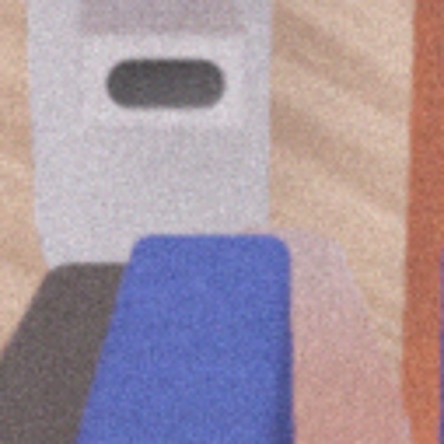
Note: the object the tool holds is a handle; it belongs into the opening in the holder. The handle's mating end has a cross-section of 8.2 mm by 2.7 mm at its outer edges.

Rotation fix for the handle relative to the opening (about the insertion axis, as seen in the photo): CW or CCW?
CCW

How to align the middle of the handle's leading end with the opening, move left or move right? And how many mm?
Left, 6.3 mm

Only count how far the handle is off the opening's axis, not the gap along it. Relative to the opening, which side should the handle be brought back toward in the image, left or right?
Left

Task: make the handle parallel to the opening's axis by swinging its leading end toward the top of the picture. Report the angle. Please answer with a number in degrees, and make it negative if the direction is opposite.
1.9

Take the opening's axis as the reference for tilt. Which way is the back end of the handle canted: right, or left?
It's canted left.

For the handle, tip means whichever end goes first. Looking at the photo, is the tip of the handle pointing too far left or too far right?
It's pointing too far right.

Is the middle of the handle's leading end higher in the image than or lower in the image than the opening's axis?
Lower
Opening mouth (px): (166,84)
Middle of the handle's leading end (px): (279,238)
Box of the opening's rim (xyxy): [105, 58, 226, 109]
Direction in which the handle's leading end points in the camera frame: [-0.11, -0.37, 0.92]
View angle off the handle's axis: 15.0 deg

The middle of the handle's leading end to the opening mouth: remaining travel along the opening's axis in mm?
Unclear from nearly end-on: probably 17 to 34 mm. A side view would settle it.
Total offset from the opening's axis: 8.5 mm
